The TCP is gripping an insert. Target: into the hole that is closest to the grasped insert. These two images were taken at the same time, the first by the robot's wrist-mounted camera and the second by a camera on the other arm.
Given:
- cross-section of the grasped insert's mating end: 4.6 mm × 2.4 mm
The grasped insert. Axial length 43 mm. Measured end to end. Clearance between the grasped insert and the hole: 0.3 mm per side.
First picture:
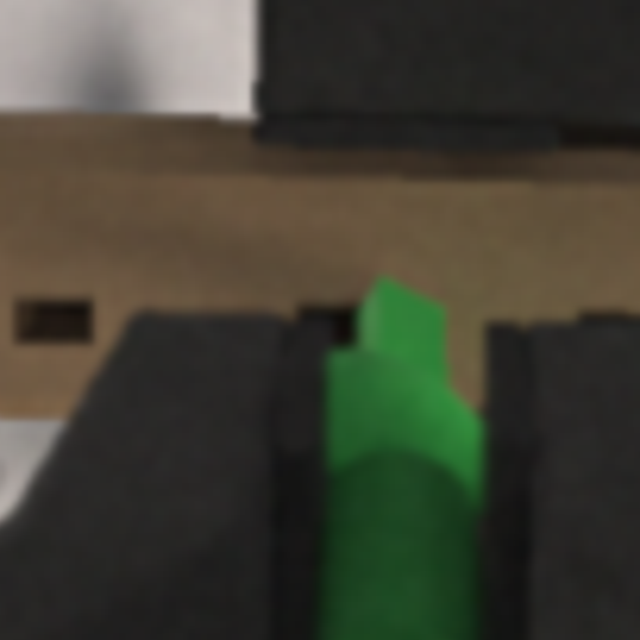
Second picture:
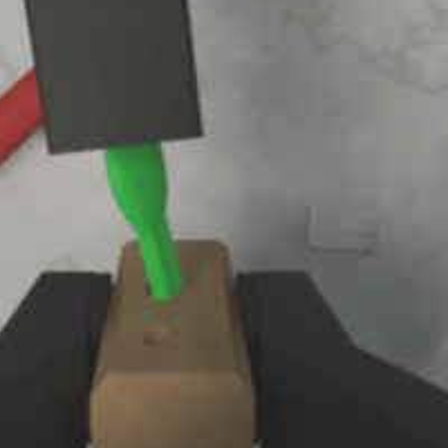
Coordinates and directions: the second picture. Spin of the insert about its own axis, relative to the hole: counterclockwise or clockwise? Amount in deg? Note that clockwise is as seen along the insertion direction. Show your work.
Across its leading end, its midline runs from (161, 292) to (176, 292)
Matched to the hole, that would run from (160, 294) to (177, 290)
So it's rolled about 27° clockwise
So: 27° clockwise
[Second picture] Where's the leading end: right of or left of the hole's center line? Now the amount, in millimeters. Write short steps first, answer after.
Leading end at (169, 292), hole at (157, 287)
Gap along the axis ≈ 0.8 mm
Pushed straight in, it lands at (169, 298)
Its miss has a component of 11.4 px right
Scale that way ≈ 7.22 px/mm
Offset = 11.4 / 7.22 = 1.6 mm
So: 1.6 mm right
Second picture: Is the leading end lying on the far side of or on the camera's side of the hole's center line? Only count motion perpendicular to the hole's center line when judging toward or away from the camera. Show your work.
Leading end at (169, 292), hole at (157, 287)
Gap along the axis ≈ 0.8 mm
Pushed straight in, it lands at (169, 298)
Its miss has a component of 10.4 px towards the camera
Scale that way ≈ 2.47 px/mm
Offset = 10.4 / 2.47 = 4.2 mm
So: camera's side
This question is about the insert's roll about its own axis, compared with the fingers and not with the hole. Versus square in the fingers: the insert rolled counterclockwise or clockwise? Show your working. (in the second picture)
Across its leading end, its midline runs from (161, 292) to (176, 292)
Square in the fingers, that would run from (160, 294) to (177, 290)
So it's rolled about 28° clockwise
So: clockwise
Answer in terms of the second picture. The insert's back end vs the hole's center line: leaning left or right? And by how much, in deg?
14° left
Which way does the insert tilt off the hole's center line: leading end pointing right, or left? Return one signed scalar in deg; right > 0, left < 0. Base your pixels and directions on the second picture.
14
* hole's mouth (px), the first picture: (336, 328)
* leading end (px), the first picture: (403, 306)
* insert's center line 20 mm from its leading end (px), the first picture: (402, 459)
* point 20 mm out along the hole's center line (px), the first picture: (324, 401)
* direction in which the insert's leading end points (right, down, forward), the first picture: [0.01, -0.33, 0.94]
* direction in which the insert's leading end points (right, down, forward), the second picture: [0.23, 0.95, 0.22]
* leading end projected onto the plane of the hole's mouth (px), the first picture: (404, 303)
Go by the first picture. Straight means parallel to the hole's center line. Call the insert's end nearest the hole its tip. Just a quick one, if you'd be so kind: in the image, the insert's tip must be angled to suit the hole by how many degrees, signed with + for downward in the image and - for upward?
+14°
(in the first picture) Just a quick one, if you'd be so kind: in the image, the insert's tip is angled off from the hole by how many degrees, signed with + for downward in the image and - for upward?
-14°
